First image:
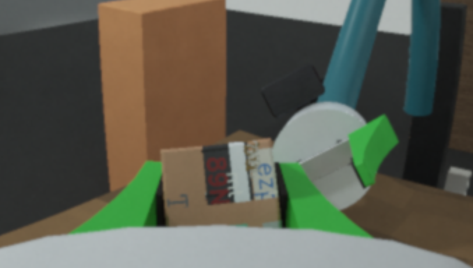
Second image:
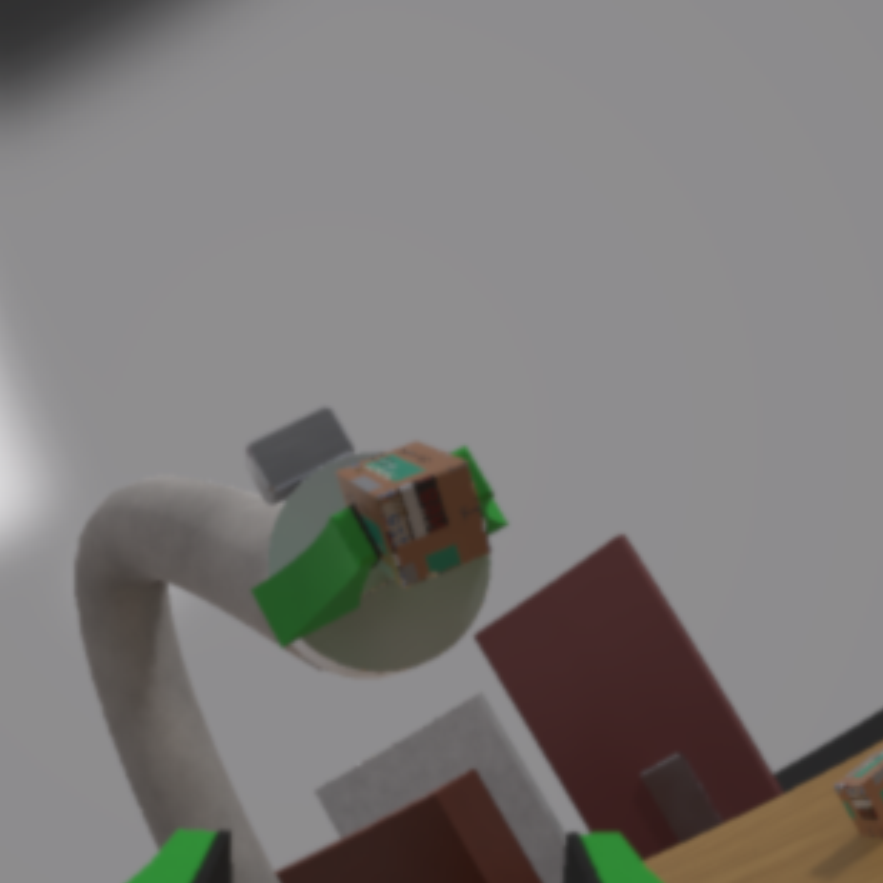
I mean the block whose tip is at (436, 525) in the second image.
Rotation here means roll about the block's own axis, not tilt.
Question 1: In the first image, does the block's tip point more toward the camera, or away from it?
away

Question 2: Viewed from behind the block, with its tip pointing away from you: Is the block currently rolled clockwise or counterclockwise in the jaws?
counterclockwise

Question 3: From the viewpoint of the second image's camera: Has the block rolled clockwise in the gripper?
yes
